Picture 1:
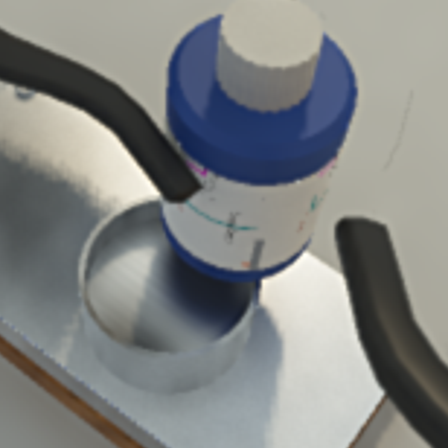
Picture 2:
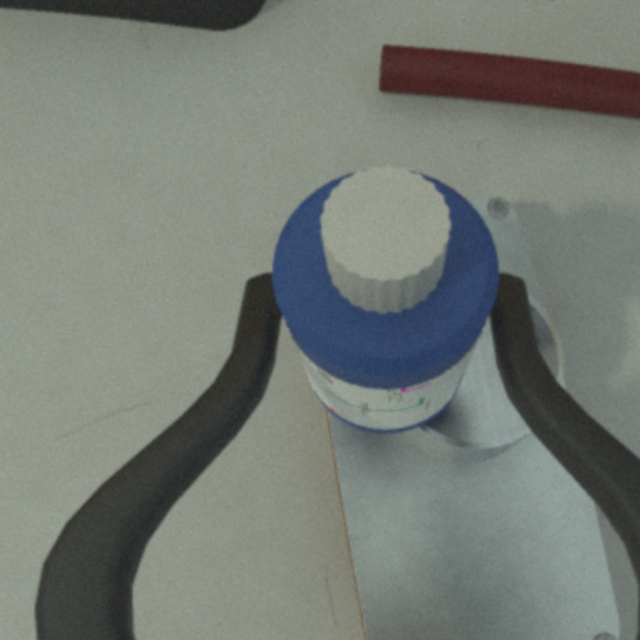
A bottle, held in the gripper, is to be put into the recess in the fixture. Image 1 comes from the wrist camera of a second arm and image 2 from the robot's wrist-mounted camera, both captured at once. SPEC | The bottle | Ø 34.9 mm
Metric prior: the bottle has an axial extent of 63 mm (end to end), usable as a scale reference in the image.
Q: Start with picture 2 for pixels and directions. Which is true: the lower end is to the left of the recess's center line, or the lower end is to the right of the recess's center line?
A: left
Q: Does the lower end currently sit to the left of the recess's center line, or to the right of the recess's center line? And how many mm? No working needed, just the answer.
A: 20 mm left
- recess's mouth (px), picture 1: (170, 272)
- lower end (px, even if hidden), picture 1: (237, 216)
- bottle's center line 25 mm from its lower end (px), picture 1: (249, 155)
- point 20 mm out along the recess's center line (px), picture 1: (173, 228)
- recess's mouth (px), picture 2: (476, 359)
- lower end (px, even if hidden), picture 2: (385, 357)
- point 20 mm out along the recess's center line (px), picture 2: (489, 330)
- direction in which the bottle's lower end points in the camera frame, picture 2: [0.00, 0.41, 0.91]
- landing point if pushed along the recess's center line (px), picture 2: (385, 359)
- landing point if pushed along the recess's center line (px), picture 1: (237, 219)
